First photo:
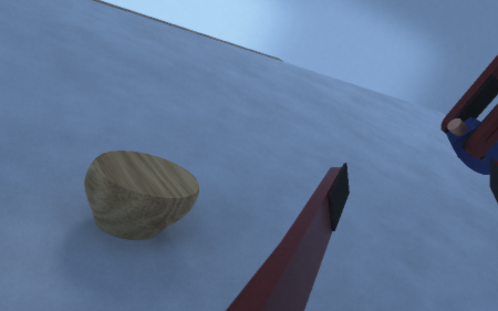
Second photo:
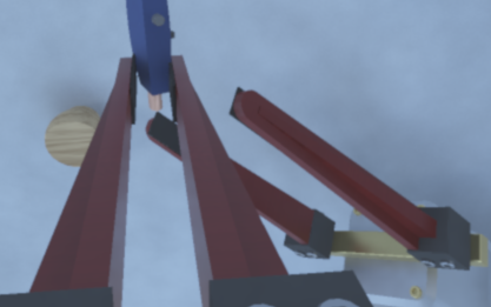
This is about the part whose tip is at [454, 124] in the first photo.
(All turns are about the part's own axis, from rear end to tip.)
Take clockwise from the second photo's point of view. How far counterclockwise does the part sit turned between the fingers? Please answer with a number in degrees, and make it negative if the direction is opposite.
19

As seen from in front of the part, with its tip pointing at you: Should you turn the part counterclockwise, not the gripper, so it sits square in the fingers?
Yes

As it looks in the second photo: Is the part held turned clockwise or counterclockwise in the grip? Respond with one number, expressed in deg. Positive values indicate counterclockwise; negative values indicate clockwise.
19

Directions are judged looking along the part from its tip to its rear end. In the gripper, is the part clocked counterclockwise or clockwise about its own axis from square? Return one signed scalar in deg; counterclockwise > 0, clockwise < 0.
-19
